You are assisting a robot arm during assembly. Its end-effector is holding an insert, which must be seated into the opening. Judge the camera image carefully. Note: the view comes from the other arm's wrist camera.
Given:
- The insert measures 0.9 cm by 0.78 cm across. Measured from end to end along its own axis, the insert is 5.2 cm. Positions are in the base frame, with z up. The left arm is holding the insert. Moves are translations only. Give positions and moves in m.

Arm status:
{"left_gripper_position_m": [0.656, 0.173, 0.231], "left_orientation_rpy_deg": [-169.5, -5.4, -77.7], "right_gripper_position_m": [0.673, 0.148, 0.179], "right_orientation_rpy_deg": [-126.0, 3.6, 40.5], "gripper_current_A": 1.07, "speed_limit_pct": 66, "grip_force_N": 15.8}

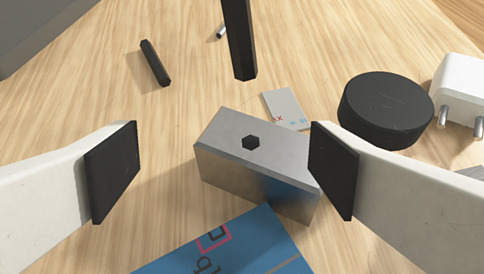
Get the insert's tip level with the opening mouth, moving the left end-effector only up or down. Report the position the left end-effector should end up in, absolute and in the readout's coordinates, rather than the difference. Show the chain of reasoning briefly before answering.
Now at [0.656, 0.173, 0.231]
Move by [0.000, 0.000, -0.040]
x: 0.656 + 0.000 = 0.656
y: 0.173 + 0.000 = 0.173
z: 0.231 - 0.040 = 0.191
Answer: [0.656, 0.173, 0.191]
